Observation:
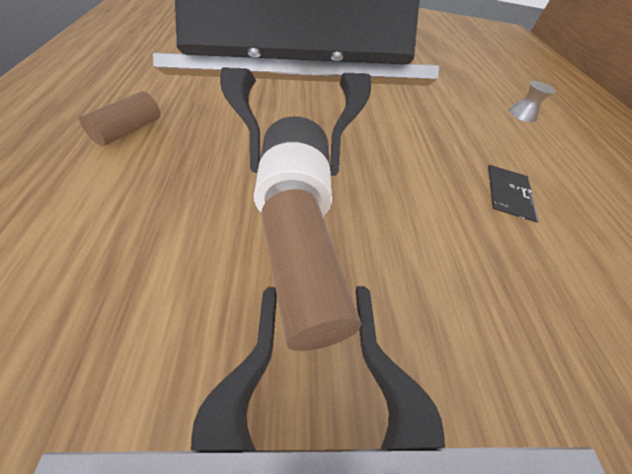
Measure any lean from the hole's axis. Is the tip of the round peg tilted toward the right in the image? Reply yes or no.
no

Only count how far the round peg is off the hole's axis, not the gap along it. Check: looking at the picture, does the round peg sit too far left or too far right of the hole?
Too far left

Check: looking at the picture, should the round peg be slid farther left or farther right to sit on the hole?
Farther right

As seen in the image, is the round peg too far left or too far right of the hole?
Too far left

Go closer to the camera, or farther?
Farther.

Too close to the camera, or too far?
Too close.

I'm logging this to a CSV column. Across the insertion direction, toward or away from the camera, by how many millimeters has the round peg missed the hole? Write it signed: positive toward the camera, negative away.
7.8
